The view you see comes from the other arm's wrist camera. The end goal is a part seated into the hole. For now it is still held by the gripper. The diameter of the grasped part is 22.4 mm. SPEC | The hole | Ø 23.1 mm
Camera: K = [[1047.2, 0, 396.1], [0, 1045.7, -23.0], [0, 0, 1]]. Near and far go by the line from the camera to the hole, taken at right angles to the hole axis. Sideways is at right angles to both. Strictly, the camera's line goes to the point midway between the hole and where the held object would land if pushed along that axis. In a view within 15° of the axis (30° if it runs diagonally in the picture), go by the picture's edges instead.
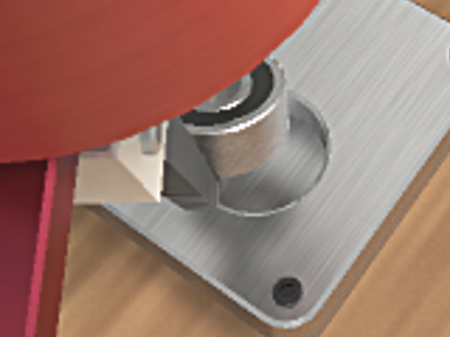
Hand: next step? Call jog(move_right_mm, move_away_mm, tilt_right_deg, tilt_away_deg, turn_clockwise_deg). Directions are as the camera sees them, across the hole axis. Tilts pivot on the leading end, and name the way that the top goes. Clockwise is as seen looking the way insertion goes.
jog(5.2, 0.5, -7, -20, 0)
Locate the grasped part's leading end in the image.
[220, 129]
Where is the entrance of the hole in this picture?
[259, 148]
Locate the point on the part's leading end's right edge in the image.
[287, 114]
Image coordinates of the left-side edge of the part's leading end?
[152, 145]
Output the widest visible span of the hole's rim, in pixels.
135
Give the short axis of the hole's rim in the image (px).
119
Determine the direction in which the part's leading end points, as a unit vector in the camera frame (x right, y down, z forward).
[0.02, 0.83, 0.56]
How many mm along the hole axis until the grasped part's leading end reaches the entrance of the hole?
12 mm
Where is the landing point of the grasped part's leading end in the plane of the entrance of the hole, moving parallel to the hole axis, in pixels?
[231, 160]
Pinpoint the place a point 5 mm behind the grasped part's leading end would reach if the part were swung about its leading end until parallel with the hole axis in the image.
[216, 115]
